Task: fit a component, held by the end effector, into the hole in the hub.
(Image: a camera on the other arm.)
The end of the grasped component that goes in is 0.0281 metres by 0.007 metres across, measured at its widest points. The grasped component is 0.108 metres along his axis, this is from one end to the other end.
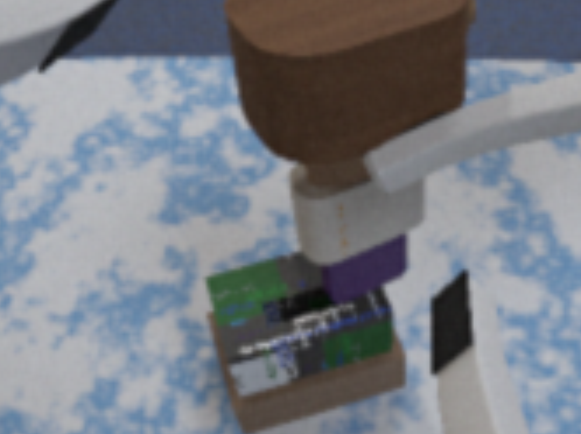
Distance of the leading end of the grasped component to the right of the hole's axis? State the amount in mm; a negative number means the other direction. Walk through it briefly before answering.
Bottom at (366, 285), hole at (308, 302)
Gap along the axis ≈ 3.3 mm
Pushed straight in, it lands at (367, 290)
Its miss has a component of 59.1 px to the right
Scale that way ≈ 2.99 px/mm
Offset = 59.1 / 2.99 = 19.8 mm
Answer: 19.8
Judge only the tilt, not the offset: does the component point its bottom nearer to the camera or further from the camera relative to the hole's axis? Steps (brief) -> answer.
Bottom at (366, 285)
50 mm back along its center line: (358, 171)
If it were straight, that would be at (363, 190)
The difference has a component of 21.2 px further from the camera
At about 2.69 px/mm, that's 21.2 / 2.69 = 7.9 mm
Its rear end leans asin(7.9 / 50) = 9° that way, so its bottom points nearer to the camera
Answer: Nearer
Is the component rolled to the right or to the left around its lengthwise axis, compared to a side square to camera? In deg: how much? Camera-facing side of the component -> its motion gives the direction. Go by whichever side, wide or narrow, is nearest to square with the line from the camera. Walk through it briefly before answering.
Across its bottom, its midline runs from (334, 299) to (397, 271)
Square to the camera, that would run from (330, 288) to (402, 282)
So it's rolled about 25° to the right
Answer: Right, 25 degrees
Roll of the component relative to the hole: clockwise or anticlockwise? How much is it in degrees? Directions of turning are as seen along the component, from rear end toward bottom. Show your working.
Across its bottom, its midline runs from (334, 299) to (397, 271)
Matched to the hole, that would run from (332, 295) to (400, 275)
So it's rolled about 10° anticlockwise
Answer: Anticlockwise, 10 degrees
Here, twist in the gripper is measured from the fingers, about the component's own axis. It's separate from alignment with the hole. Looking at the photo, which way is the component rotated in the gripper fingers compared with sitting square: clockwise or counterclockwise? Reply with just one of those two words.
counterclockwise
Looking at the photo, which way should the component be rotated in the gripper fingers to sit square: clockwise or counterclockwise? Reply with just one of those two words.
clockwise
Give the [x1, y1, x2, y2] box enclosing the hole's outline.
[261, 278, 356, 326]
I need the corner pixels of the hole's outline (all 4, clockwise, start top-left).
(261, 303), (347, 278), (356, 300), (268, 326)
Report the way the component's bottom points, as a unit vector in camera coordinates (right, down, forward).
[0.02, 0.76, 0.65]
